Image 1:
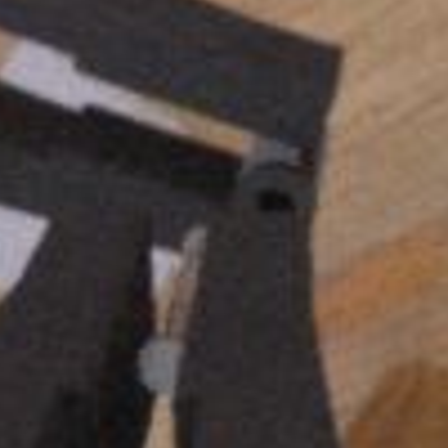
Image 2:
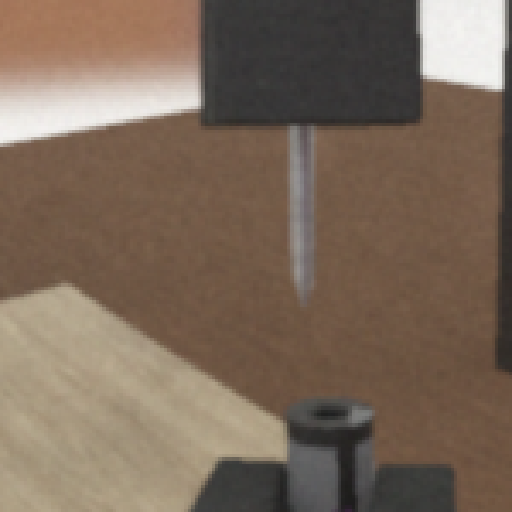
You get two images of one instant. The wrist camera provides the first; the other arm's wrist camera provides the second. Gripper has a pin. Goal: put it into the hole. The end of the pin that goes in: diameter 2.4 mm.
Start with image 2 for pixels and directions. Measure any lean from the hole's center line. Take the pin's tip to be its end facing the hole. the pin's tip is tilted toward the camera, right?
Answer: yes
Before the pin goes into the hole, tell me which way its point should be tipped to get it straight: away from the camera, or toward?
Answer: Away
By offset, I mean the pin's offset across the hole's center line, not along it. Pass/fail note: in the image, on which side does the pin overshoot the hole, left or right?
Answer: Left
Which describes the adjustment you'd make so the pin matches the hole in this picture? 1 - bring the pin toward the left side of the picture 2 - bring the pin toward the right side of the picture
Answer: 2
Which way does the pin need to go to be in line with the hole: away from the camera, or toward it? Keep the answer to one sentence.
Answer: It needs to go away from the camera.
